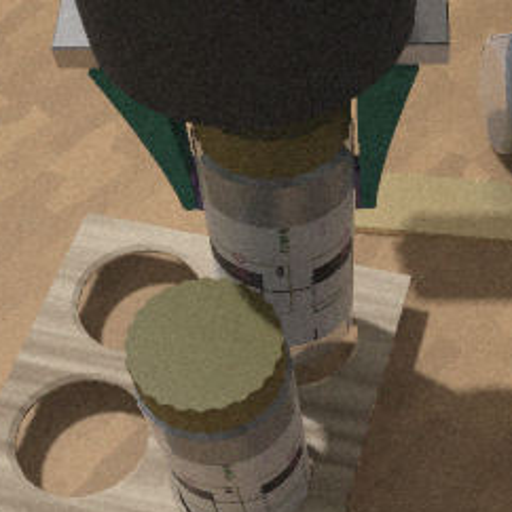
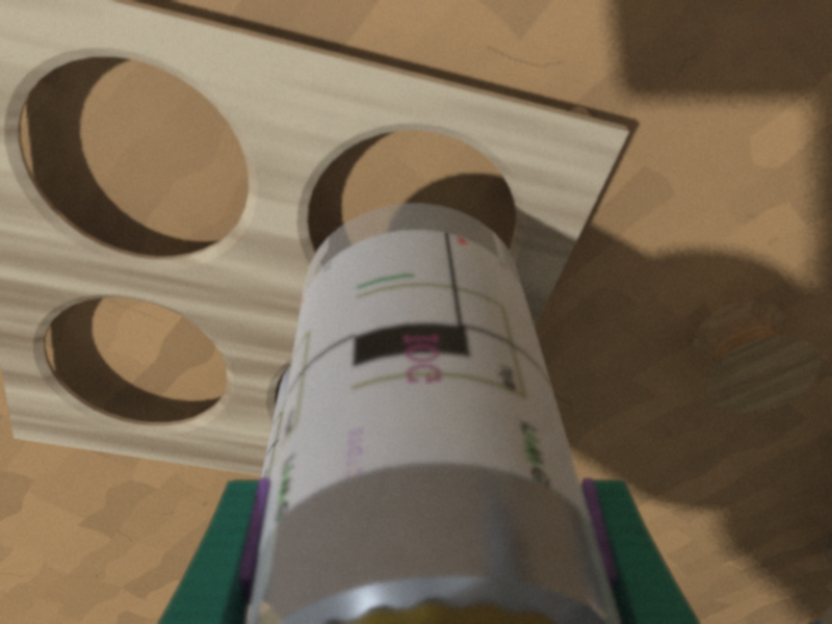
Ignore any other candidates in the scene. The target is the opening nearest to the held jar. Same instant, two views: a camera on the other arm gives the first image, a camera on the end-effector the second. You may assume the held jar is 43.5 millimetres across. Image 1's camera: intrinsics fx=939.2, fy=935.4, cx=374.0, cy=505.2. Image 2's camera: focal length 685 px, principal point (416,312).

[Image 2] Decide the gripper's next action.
Tilt the held jar's rear end 2° left and 3° away from the camera, pivoting on its leading end. Move the held jar 5 mm toward the camera. Then slide it straight in.
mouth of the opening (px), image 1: (293,329)
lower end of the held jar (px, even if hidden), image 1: (288,316)
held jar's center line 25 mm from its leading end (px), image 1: (284,265)
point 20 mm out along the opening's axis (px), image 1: (288,295)
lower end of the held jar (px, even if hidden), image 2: (412,294)
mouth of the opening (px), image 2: (411,231)
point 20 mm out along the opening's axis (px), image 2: (411,287)
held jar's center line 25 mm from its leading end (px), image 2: (416,375)
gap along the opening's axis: 15 mm
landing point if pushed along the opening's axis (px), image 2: (412,251)
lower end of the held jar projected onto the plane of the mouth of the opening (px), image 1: (293,341)
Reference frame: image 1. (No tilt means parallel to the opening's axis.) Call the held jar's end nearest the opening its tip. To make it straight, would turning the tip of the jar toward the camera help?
No
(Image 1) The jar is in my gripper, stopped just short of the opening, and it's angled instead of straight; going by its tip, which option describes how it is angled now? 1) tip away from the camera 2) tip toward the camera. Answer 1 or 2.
2
